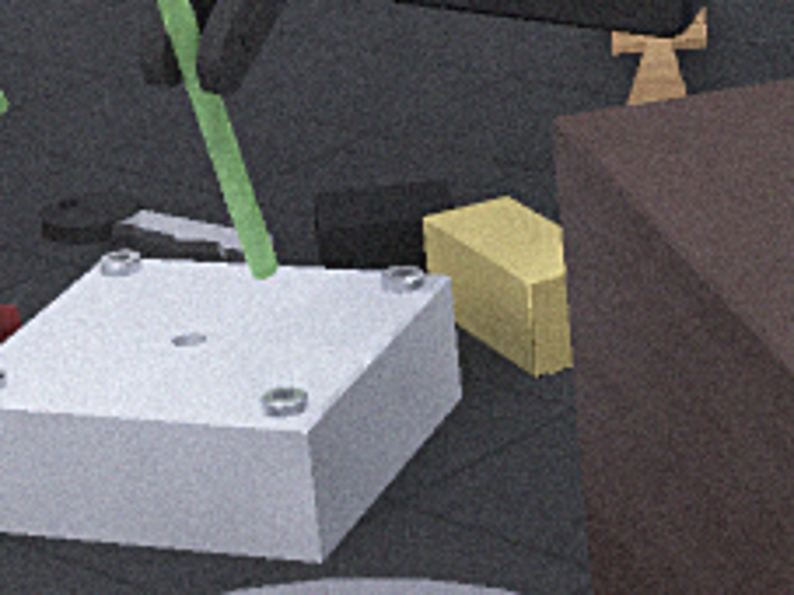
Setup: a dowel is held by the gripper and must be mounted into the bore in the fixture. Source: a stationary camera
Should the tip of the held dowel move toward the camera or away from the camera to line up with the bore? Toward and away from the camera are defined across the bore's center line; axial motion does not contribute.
toward
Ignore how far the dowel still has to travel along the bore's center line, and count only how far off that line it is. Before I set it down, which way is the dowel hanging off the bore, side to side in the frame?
Right
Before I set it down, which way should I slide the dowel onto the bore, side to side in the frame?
Left
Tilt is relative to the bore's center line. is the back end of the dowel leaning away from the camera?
no
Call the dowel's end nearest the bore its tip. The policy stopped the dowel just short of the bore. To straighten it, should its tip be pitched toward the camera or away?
Its tip should be pitched toward the camera.
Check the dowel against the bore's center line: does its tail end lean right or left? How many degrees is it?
left, 10 deg
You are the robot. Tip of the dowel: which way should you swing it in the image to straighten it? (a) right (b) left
b
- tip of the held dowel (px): [264, 270]
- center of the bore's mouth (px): [189, 340]
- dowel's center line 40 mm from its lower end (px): [192, 56]
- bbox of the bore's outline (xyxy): [171, 333, 207, 347]
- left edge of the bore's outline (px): [171, 342]
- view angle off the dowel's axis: 52 deg
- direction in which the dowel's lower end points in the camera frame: [0.27, 0.79, 0.56]
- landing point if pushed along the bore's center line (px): [270, 320]
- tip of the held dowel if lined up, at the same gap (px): [183, 289]
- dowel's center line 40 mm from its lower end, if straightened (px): [235, 8]
